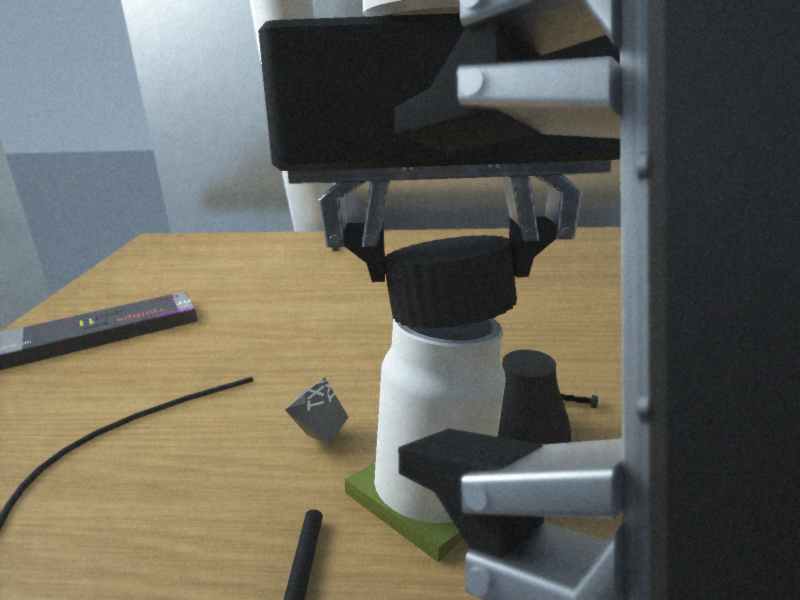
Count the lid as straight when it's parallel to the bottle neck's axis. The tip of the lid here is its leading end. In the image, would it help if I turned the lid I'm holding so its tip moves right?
No
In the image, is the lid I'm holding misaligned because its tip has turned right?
Yes
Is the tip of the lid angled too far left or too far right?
Too far right
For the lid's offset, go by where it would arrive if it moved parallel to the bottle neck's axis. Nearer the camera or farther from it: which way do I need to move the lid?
Nearer the camera.
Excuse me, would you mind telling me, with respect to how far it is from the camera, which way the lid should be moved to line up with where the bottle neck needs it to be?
Nearer the camera
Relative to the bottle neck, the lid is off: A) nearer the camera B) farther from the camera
B
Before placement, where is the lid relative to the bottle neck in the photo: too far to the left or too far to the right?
It's too far to the right.
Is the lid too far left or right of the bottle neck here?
right
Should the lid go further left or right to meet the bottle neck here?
left
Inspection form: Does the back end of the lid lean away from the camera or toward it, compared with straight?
The back end leans 3° away from the camera.
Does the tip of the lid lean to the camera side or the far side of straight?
It leans to the camera side, by 3°.
